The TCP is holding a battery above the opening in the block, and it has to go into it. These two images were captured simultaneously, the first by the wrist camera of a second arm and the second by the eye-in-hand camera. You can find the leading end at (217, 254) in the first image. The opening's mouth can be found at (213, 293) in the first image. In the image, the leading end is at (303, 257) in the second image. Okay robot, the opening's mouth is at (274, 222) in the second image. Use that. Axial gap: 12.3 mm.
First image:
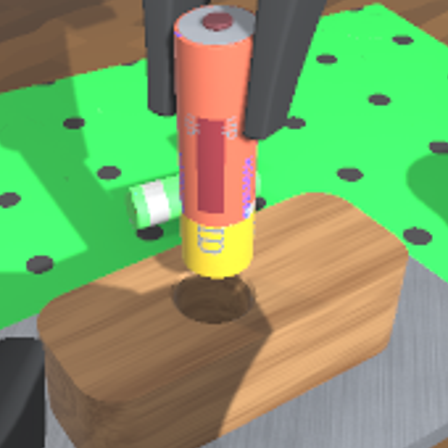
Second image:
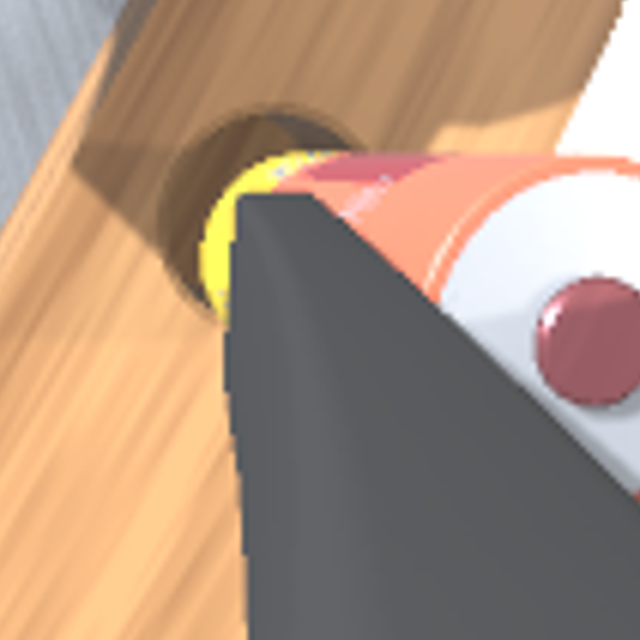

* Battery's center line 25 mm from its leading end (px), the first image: (217, 177)
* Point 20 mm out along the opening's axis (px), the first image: (214, 235)
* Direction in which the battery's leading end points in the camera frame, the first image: [0.09, 0.72, 0.68]
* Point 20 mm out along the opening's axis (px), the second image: (323, 244)
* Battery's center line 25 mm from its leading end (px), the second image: (378, 279)
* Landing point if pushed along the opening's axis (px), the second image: (274, 242)
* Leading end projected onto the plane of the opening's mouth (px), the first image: (216, 289)
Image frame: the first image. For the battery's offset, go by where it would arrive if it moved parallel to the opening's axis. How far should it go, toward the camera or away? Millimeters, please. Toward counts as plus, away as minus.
+1.8 mm
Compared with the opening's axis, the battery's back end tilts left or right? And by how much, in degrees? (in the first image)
1.2° left
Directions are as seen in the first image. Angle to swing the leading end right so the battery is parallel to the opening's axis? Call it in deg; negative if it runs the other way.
-1.2
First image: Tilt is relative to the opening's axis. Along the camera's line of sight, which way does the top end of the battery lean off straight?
Toward the camera
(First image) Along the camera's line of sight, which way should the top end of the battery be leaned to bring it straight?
Away from the camera
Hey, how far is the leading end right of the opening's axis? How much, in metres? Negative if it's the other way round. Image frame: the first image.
0.0008
